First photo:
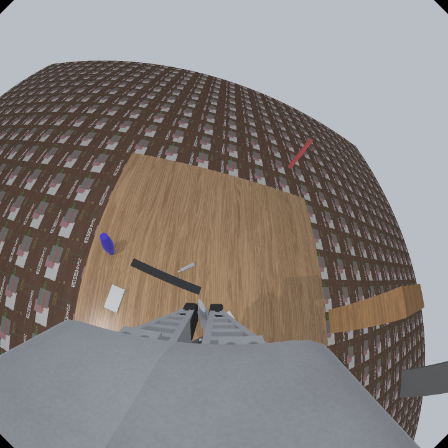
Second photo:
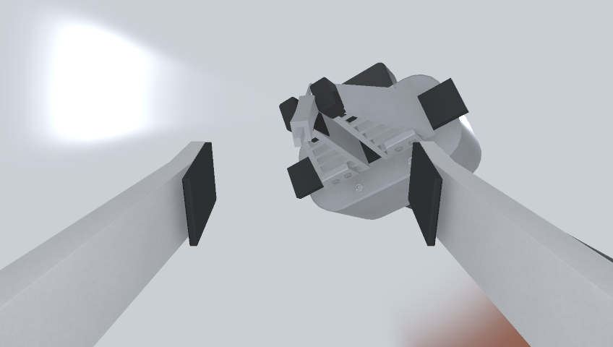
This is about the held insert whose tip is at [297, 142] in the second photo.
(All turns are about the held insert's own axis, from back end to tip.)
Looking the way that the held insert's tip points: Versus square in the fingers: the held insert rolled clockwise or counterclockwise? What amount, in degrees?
counterclockwise, 25 degrees
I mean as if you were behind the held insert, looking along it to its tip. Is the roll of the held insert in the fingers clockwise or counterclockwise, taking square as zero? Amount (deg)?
counterclockwise, 25 degrees
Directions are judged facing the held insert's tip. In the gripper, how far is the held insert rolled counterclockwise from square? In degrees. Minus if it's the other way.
-25
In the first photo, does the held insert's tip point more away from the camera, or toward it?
away
